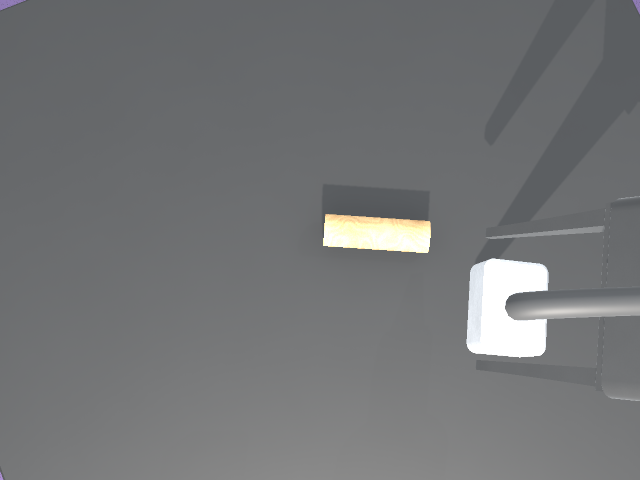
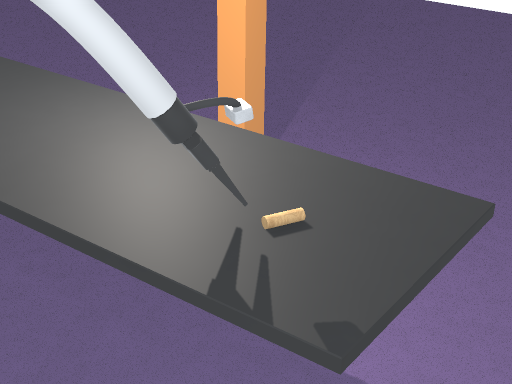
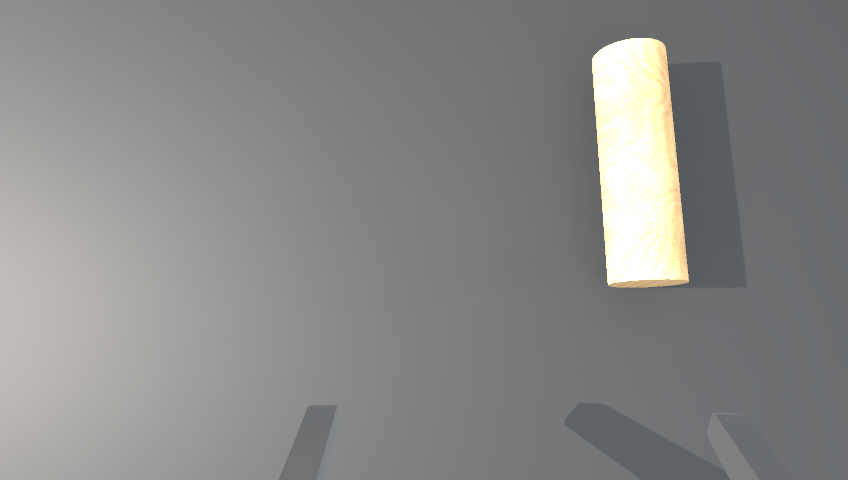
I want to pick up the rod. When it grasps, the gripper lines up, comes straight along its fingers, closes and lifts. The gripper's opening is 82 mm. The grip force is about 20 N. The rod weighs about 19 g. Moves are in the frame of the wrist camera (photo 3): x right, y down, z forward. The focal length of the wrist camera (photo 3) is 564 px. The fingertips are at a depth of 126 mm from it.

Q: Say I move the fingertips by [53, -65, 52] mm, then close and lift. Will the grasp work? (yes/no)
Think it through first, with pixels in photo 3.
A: Open fingertips: [530, 159] and [794, 160]
Their height above the table: 13 mm
Way in: clear.
The fingers overlap it by 15 mm from their tips.
Width at the pads: 22 mm
Once gripped, the pads press on it head-on.
Weight: about 19 g
Center of mass: [637, 165]
The pads can hold that.
Answer: yes
